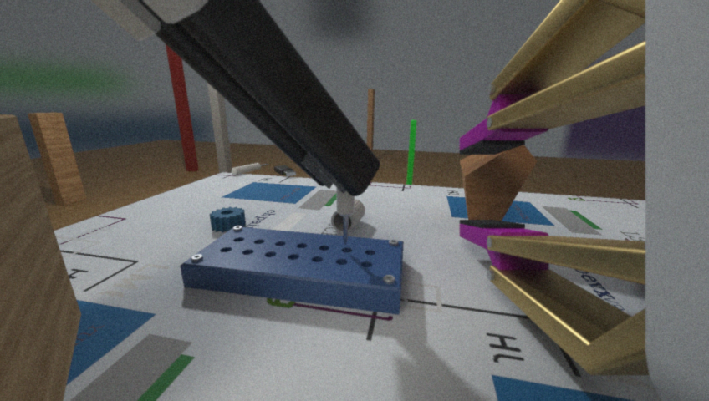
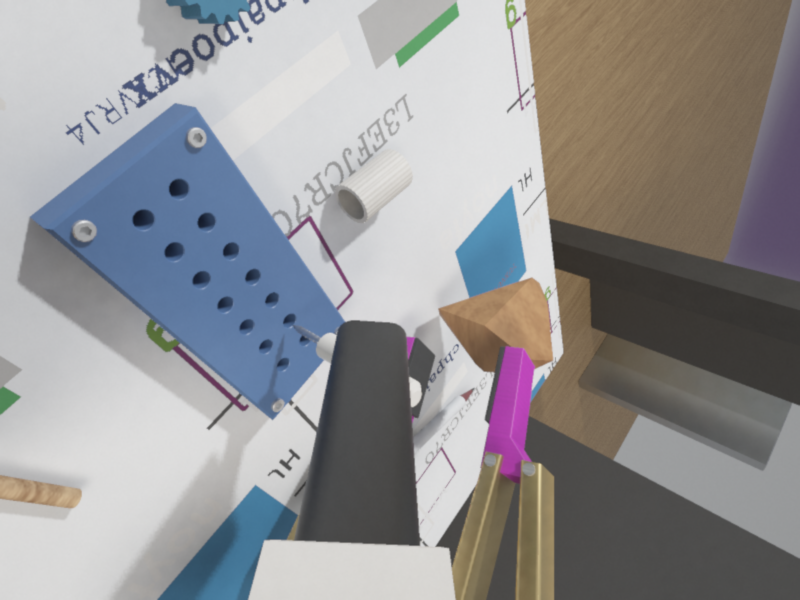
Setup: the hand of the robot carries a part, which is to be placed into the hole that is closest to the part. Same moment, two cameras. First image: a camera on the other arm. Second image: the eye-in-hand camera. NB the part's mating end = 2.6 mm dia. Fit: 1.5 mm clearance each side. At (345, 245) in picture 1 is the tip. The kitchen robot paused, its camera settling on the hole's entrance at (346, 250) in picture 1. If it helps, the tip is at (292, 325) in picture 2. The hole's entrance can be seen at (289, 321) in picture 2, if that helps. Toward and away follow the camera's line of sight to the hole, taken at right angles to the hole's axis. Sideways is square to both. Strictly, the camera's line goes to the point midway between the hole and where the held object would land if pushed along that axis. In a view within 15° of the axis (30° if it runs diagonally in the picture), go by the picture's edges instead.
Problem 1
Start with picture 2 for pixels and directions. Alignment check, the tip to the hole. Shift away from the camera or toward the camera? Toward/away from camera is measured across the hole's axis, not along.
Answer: Away
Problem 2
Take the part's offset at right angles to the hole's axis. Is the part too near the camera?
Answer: Yes
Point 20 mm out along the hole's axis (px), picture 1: (347, 215)
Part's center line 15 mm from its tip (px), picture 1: (345, 218)
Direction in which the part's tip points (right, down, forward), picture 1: [-0.01, 0.95, 0.31]
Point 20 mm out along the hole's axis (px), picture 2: (324, 341)
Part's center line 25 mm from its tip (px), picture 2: (338, 352)
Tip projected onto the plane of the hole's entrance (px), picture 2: (287, 322)
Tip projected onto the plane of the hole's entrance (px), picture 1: (345, 250)
